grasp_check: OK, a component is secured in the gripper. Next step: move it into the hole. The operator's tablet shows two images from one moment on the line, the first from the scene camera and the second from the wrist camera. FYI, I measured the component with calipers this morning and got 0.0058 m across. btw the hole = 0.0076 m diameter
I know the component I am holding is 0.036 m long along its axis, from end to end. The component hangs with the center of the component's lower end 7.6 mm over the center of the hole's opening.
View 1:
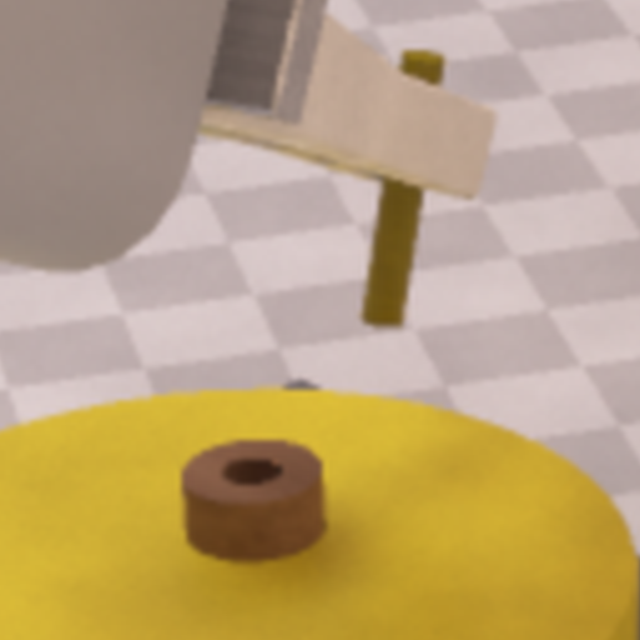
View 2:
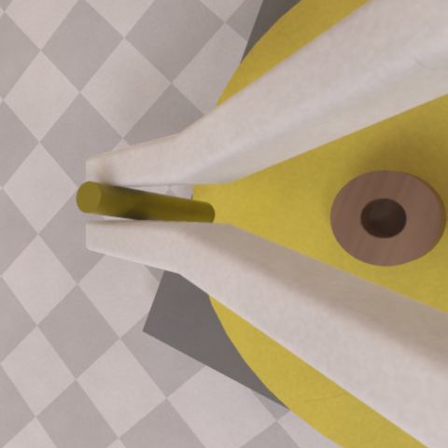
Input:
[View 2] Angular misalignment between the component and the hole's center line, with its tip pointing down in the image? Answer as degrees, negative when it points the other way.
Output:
+6

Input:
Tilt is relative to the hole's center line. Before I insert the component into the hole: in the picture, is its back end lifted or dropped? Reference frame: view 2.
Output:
Lifted
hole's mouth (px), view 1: (251, 470)
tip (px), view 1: (382, 321)
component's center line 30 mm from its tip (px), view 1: (416, 101)
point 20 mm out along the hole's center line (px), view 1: (242, 329)
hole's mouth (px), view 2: (383, 218)
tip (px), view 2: (202, 215)
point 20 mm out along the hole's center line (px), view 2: (361, 220)
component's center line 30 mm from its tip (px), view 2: (110, 200)
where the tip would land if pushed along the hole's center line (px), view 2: (216, 214)
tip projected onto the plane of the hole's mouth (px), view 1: (384, 373)

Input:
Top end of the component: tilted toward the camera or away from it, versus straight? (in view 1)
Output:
Away

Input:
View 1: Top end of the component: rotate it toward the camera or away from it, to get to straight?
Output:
Toward

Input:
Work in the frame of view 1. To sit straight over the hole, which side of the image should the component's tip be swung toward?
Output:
Right
